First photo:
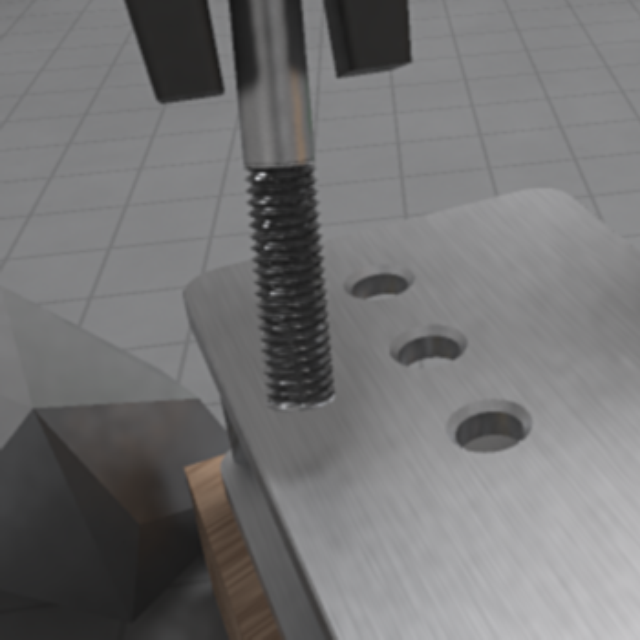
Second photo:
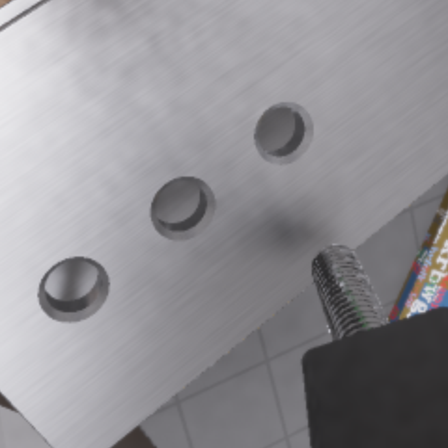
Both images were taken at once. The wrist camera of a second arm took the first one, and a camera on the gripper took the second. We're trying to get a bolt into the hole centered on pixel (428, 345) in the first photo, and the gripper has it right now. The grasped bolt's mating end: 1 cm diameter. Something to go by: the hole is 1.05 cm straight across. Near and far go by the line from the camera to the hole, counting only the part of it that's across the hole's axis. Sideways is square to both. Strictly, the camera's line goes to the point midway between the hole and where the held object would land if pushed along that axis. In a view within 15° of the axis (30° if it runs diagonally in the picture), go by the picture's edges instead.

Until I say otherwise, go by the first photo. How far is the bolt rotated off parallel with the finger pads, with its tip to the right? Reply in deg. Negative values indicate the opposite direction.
-5
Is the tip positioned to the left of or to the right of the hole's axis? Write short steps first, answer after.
Tip at [300, 401], hole at [428, 345]
Gap along the axis ≈ 9.3 mm
Pushed straight in, it lands at [309, 453]
Its miss has a component of 131.6 px to the left
Scale that way ≈ 6.51 px/mm
Offset = 131.6 / 6.51 = 20.2 mm
So: Left
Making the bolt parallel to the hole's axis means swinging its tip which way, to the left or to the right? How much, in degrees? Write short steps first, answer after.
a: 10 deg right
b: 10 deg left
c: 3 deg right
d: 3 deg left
Tip at [300, 401]
50 mm back along its center line: [269, 48]
If it were straight, that would be at [244, 69]
The difference has a component of 21.2 px to the right
At about 7.97 px/mm, that's 21.2 / 7.97 = 2.7 mm
Its tail end leans asin(2.7 / 50) = 3° that way, so its tip points to the left
So: c
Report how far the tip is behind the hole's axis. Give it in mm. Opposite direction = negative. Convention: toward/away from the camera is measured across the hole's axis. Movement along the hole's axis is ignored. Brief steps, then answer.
The first photo: tip at [300, 401], hole at [428, 345]
The second photo: tip at [334, 266], hole at [183, 208]
Let g be the gap along the axis, d the offset away from the first photo's camera, and s the offset to the right in the first photo
s ≈ -20.2 mm
In the first photo it looks -5.6 mm out along the axis: 0.84 g + 0.54 d + 0.03 s = -5.6
In the second photo it looks 16.5 mm across the axis (right is positive): -0.96 d + 0.29 s = 16.5
Solving: g = 9.0 mm, d = -23.3 mm
So: -23.3
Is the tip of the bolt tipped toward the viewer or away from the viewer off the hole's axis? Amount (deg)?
18 deg toward
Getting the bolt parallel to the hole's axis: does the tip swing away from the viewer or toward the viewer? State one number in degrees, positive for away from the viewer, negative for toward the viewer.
18
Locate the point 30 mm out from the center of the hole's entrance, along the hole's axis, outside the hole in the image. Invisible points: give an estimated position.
[411, 184]
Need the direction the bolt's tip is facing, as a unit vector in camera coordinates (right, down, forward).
[0.05, 0.99, 0.15]
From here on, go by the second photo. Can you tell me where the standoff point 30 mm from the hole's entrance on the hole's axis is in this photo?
[237, 278]
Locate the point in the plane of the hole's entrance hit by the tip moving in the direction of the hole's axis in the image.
[313, 247]
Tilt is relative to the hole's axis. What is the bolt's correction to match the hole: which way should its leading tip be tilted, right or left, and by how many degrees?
Left, 15 degrees
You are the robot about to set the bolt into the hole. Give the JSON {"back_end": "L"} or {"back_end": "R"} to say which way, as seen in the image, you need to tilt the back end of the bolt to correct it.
{"back_end": "R"}
